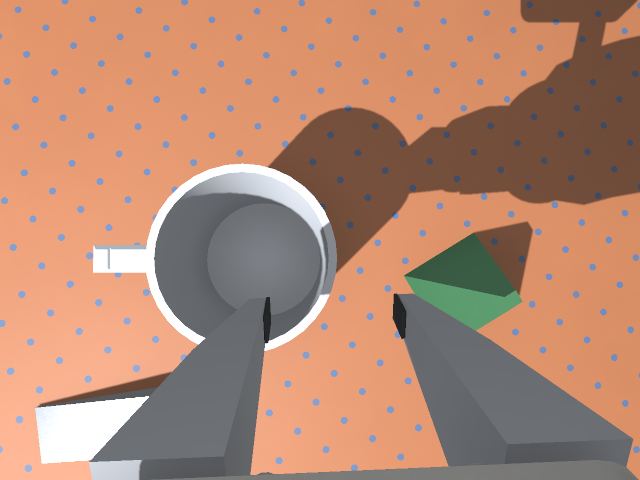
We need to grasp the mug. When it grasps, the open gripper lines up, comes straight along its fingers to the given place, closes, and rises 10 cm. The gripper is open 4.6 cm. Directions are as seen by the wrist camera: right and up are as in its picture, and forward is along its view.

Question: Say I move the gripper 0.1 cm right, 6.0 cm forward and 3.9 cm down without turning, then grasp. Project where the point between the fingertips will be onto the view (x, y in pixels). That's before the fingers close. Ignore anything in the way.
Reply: (331, 365)

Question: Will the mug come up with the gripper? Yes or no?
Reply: No
